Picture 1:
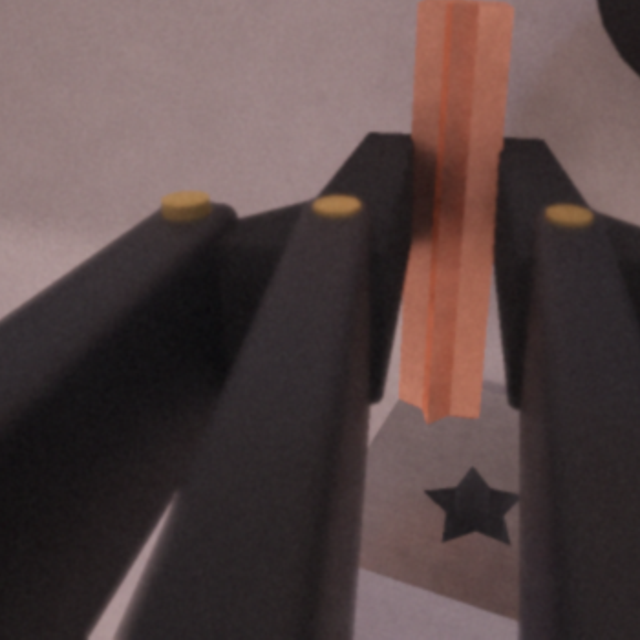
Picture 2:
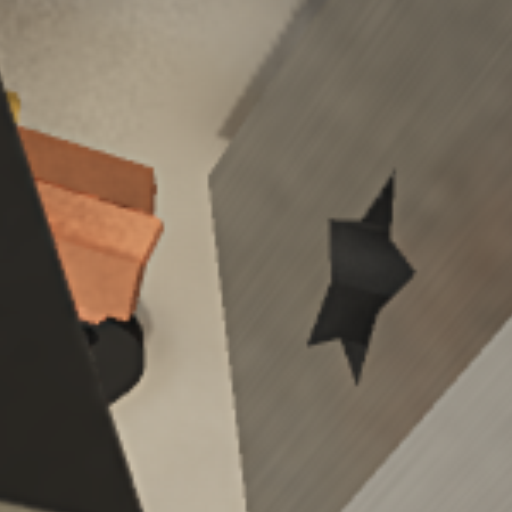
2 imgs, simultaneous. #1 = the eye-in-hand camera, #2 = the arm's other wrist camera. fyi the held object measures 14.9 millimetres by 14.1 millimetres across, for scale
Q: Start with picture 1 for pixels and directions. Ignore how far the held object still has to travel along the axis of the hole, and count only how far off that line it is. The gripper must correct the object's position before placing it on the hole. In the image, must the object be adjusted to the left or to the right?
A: To the right
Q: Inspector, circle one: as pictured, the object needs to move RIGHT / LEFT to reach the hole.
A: Right
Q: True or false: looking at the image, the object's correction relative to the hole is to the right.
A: True
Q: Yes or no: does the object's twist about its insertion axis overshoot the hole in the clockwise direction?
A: No
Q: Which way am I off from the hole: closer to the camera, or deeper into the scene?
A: Deeper into the scene.
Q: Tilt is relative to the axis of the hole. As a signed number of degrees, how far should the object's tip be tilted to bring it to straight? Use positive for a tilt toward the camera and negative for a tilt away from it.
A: -6°
